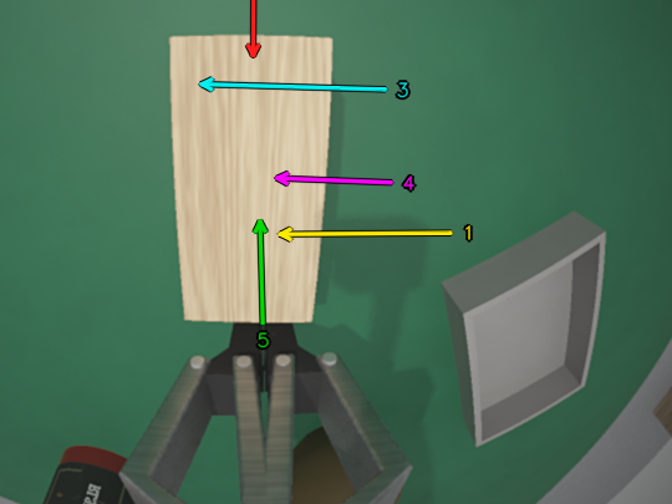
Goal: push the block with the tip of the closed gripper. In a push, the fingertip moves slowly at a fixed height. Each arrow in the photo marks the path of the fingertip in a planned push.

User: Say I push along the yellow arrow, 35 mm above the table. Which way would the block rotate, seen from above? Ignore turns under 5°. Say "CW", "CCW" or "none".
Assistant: CW
